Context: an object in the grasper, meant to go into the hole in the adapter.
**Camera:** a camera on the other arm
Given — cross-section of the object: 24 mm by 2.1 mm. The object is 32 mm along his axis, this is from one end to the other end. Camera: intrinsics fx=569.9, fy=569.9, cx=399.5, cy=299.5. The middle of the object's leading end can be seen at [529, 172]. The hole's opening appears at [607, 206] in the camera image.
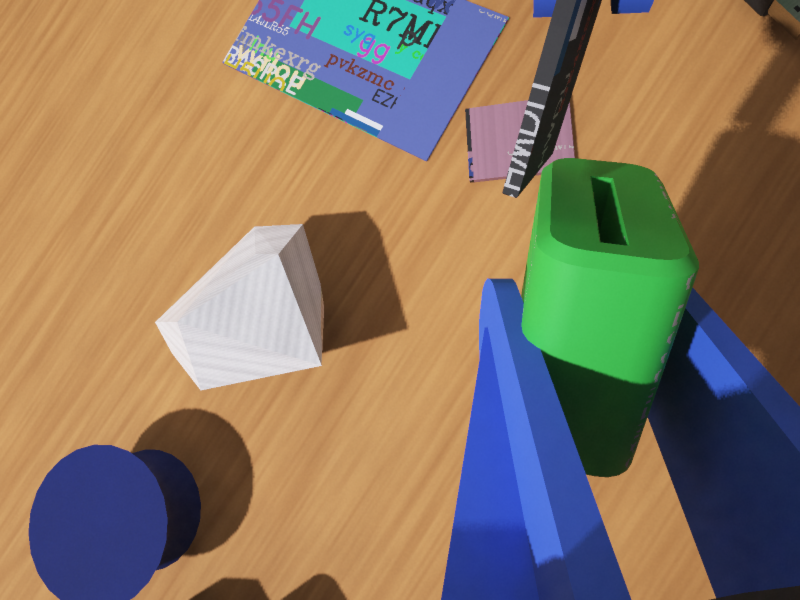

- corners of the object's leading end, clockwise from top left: [540, 151], [552, 154], [516, 198], [501, 194]
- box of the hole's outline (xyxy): [591, 176, 627, 245]
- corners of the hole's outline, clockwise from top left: [591, 176], [611, 178], [627, 245], [600, 241]
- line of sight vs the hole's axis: 69.9°
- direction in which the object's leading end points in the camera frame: [-0.16, 0.82, 0.54]
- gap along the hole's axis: 2.3 mm
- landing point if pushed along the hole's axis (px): [527, 186]

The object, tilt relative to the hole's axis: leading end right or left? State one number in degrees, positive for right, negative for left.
-7.8

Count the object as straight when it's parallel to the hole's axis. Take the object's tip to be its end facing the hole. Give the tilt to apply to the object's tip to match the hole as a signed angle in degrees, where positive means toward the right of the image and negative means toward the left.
+7.8°

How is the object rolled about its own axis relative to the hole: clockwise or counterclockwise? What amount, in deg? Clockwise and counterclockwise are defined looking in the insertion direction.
clockwise, 10.7°

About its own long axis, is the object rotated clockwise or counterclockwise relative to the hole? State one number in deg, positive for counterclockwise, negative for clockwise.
-10.7

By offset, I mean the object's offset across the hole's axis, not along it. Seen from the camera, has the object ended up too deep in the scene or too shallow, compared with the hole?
Too deep

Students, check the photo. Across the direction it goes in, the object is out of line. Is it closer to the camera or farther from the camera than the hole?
Farther

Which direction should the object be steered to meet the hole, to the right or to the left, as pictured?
It should be steered to the right.

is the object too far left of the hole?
yes
